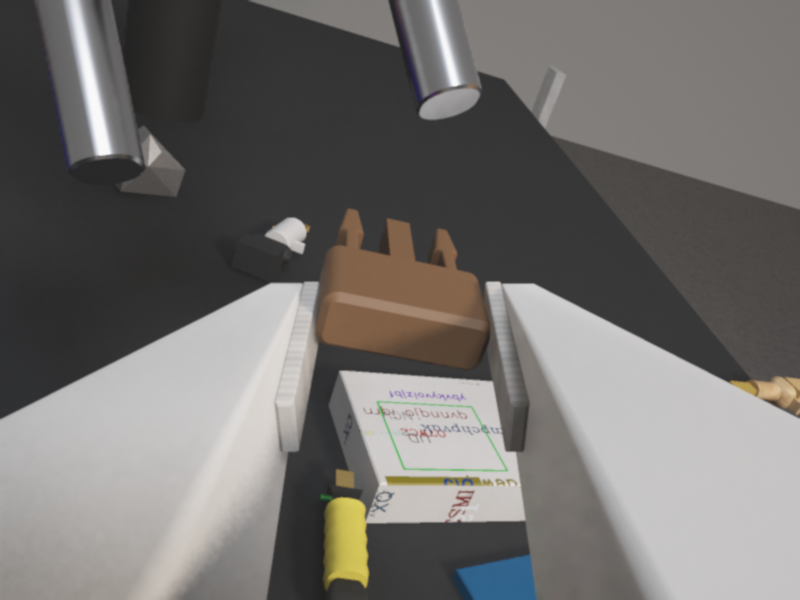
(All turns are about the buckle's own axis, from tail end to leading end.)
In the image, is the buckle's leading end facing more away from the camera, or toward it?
away
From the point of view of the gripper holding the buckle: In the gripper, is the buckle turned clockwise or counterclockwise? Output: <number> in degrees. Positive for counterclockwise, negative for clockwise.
-15
